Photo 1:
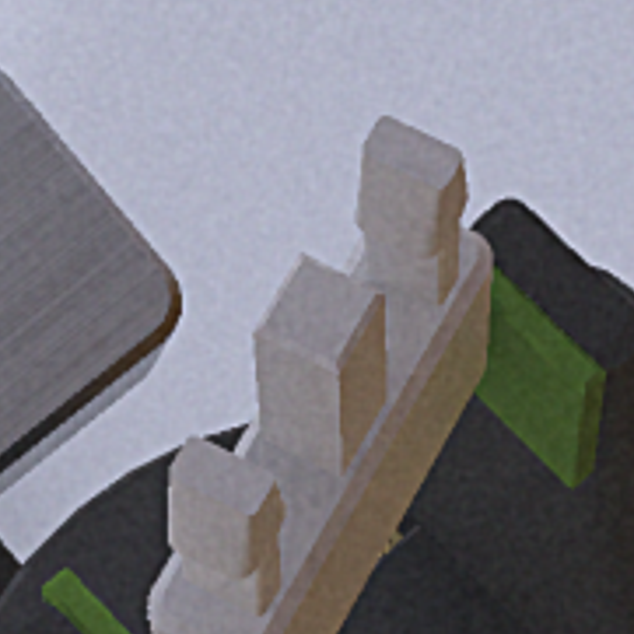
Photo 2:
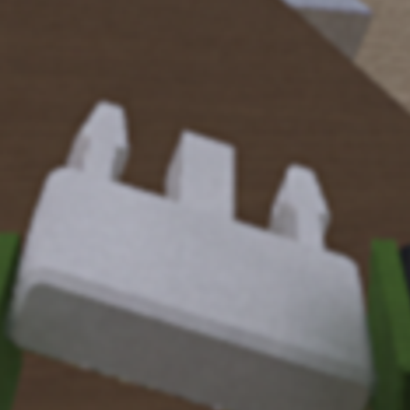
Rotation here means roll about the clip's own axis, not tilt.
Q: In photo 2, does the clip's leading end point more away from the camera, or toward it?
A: Away

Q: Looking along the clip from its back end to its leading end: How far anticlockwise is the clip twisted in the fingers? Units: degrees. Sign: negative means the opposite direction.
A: -19

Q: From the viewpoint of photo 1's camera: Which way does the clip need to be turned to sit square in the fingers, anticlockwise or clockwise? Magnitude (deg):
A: Clockwise, 19 degrees

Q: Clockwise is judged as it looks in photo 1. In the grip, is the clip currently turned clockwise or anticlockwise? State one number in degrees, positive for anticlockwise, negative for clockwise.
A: 19

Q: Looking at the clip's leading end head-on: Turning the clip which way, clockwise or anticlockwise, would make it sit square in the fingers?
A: Clockwise
